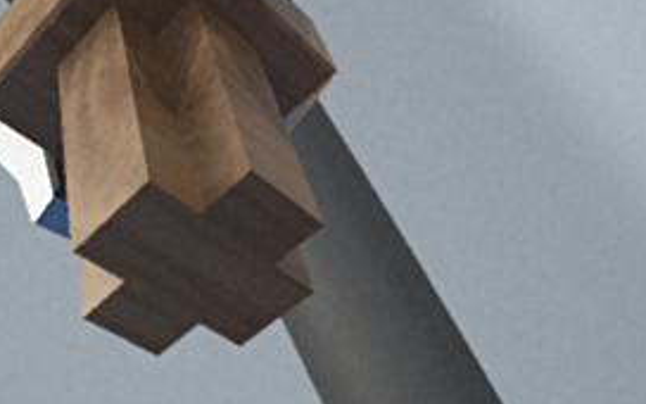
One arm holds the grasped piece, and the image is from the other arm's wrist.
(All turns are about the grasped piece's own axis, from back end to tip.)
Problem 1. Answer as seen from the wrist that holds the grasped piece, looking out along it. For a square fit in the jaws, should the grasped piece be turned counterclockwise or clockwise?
clockwise
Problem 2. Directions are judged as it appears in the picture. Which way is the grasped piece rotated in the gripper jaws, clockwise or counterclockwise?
clockwise
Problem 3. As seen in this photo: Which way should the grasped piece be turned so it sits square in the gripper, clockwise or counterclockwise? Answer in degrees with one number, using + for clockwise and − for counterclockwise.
-6
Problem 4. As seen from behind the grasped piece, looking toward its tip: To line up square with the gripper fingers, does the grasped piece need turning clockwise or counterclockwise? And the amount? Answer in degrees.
clockwise, 6 degrees
